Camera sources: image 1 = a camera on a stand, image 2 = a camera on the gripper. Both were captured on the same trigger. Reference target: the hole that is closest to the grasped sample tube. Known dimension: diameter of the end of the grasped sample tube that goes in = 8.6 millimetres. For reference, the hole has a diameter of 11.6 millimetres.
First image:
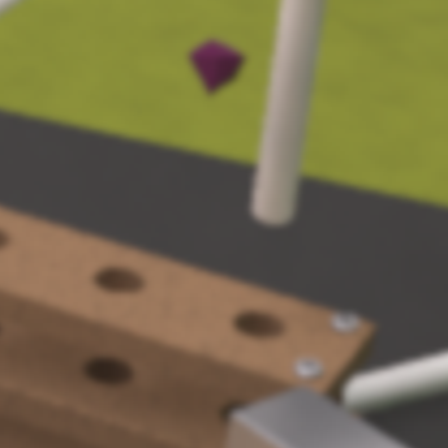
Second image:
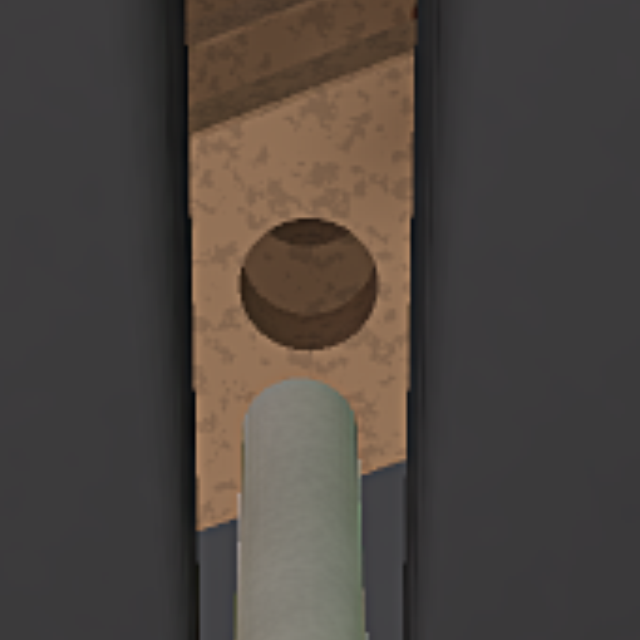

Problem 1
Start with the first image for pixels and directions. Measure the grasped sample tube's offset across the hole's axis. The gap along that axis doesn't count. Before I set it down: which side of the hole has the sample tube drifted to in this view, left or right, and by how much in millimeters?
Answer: Left, 0.7 millimeters
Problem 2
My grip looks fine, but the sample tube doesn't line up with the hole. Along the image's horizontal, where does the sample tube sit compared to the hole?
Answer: To the left of it.
